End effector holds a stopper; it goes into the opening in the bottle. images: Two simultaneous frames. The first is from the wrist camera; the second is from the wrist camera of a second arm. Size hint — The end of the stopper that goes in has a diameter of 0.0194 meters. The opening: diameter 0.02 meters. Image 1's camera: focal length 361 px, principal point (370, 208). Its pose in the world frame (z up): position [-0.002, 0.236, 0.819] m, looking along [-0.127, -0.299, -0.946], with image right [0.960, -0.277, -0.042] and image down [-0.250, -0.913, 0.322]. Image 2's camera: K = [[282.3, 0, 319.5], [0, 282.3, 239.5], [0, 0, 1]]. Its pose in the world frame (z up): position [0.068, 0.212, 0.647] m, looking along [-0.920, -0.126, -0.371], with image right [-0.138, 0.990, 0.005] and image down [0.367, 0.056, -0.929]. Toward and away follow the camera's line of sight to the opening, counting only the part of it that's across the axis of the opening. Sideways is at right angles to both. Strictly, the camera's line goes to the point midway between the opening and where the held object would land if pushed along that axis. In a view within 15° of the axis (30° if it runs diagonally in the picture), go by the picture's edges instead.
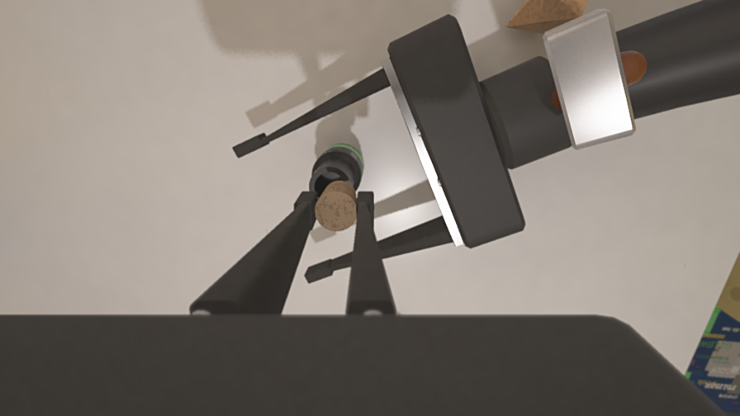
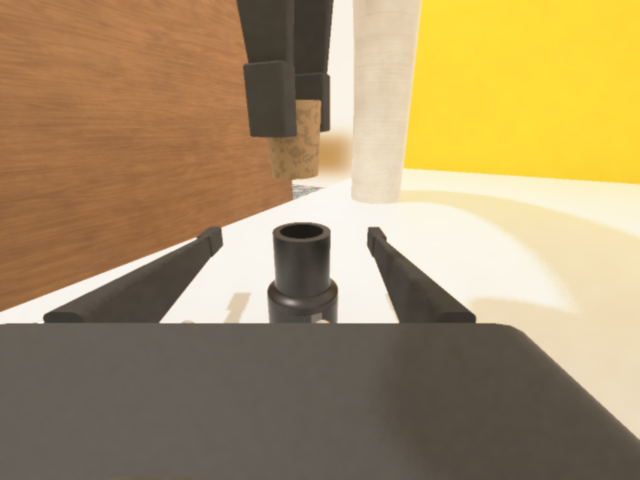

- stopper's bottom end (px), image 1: (340, 196)
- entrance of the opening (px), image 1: (330, 187)
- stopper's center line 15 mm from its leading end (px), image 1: (337, 204)
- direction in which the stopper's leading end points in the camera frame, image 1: [0.00, -0.32, 0.95]
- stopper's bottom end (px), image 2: (295, 175)
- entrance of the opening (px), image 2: (301, 230)
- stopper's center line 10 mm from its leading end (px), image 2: (293, 148)
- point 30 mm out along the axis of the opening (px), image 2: (300, 163)
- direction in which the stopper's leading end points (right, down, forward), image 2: [0.01, 0.91, 0.41]
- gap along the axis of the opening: 0.0267 m
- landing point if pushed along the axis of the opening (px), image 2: (297, 238)
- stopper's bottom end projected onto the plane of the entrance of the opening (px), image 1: (345, 183)

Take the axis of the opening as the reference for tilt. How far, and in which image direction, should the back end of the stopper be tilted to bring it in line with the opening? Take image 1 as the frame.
2° to the left

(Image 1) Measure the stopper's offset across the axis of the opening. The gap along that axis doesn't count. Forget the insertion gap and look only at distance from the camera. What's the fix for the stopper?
Move it away from the camera.

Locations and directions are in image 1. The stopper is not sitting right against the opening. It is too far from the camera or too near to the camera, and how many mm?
Too near to the camera, by 6.7 mm.

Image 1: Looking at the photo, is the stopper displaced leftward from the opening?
No
